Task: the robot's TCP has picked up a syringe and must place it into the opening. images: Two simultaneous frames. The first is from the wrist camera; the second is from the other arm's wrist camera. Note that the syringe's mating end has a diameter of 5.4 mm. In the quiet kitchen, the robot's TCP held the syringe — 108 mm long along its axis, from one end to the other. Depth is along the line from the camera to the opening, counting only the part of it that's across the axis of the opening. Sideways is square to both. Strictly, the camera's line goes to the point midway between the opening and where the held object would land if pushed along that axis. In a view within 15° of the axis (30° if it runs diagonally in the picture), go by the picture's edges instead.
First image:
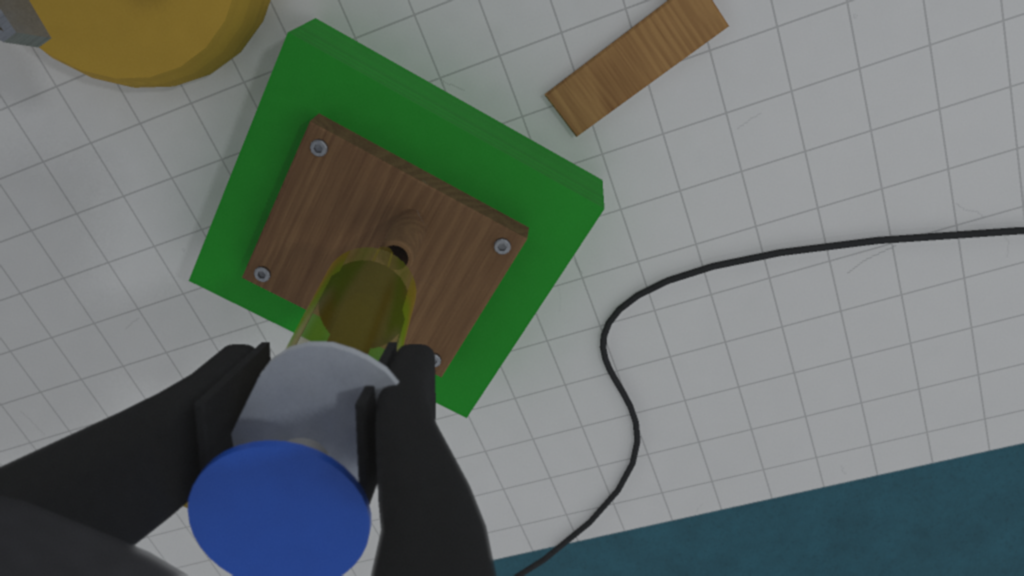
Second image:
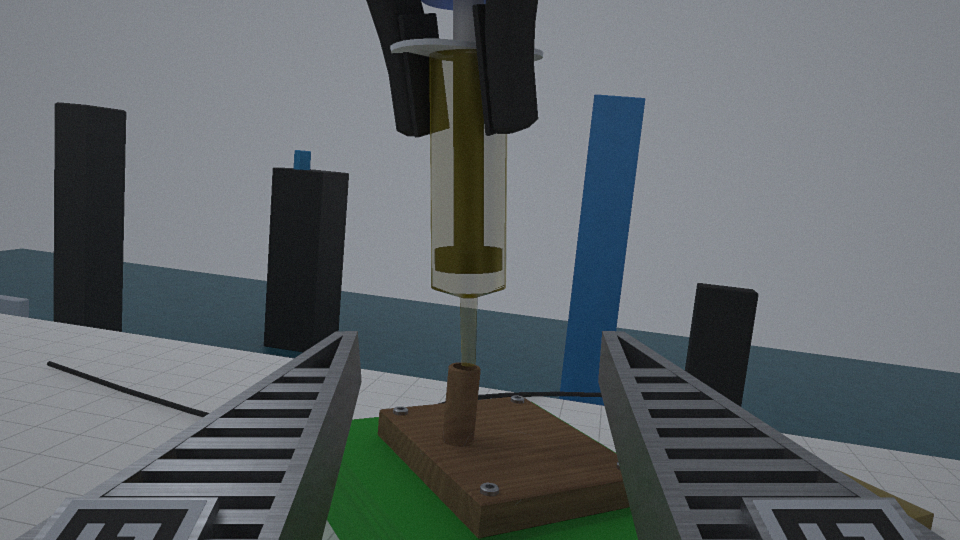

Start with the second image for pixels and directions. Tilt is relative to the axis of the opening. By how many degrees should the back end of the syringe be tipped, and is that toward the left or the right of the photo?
5°, toward the right.
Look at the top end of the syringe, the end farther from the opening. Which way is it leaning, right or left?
Left
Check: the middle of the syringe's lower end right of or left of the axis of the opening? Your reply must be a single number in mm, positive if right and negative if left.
1.1
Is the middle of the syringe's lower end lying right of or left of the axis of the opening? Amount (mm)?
Right, 1.1 mm
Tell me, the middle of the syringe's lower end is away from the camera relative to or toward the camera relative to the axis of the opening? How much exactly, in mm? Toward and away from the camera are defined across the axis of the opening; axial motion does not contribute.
Toward, 2.8 mm
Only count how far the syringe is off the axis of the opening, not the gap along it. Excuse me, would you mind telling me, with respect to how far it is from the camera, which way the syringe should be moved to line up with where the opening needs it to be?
Farther from the camera
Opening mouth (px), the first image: (394, 257)
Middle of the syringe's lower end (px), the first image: (384, 253)
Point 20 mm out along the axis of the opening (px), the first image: (378, 290)
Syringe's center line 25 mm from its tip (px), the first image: (369, 291)
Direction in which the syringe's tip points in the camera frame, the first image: [0.00, -0.41, 0.91]
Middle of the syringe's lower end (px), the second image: (468, 364)
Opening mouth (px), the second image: (464, 366)
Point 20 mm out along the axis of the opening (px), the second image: (470, 303)
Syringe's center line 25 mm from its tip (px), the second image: (468, 283)
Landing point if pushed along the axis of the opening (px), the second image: (468, 369)
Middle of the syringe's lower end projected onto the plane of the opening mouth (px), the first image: (385, 251)
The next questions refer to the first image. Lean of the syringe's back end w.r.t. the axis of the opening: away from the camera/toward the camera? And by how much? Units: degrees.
Toward, 5°
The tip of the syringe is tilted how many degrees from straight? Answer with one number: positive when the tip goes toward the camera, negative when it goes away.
-5°
